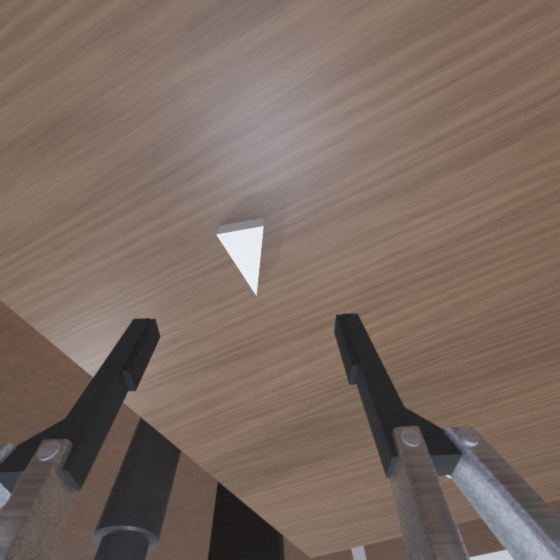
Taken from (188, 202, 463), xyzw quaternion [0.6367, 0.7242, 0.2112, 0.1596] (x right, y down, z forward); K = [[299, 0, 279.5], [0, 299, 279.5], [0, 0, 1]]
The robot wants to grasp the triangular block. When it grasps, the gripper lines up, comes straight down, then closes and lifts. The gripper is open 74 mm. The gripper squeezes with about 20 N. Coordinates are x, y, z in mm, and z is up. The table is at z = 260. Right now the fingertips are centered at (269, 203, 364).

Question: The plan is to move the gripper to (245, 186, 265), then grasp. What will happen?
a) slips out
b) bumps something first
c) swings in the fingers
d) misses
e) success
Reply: d

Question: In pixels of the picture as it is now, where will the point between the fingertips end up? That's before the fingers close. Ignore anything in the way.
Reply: (232, 200)

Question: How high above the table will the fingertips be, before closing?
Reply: 5 mm

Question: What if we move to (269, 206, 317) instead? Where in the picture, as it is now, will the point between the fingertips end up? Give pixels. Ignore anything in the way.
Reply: (257, 272)

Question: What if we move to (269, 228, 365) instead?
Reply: (305, 333)

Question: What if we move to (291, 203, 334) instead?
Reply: (247, 322)

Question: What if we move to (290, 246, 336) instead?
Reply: (325, 329)
